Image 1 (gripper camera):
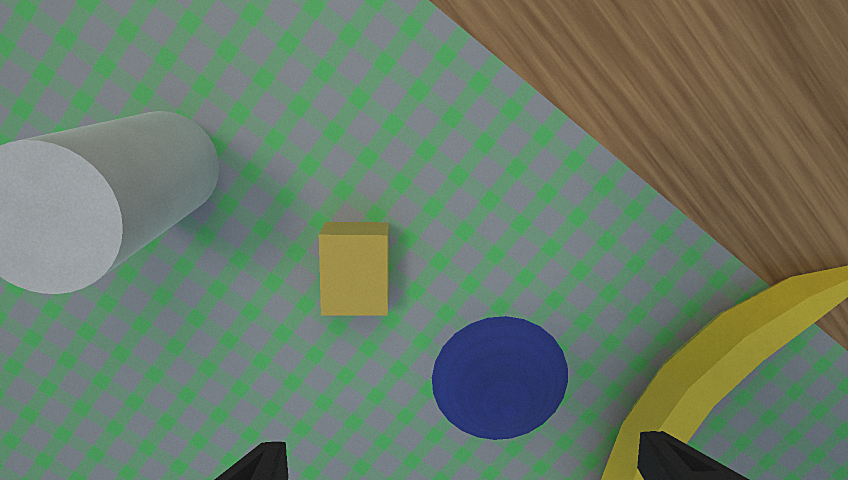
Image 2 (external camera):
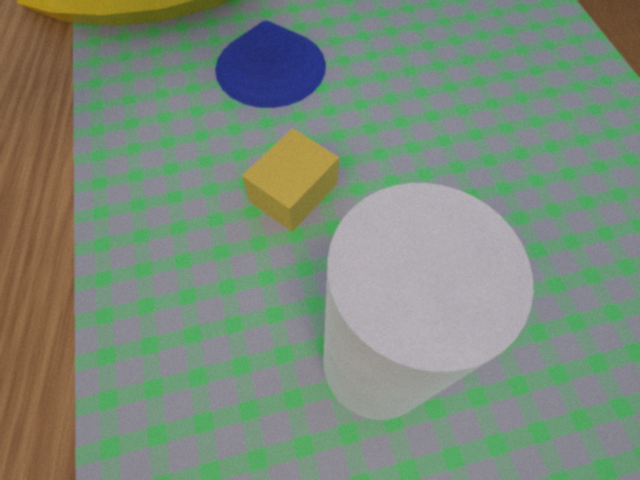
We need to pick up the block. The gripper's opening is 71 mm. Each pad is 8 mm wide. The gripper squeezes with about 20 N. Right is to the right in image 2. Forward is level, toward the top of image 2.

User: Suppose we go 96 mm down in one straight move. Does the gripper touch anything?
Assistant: No.
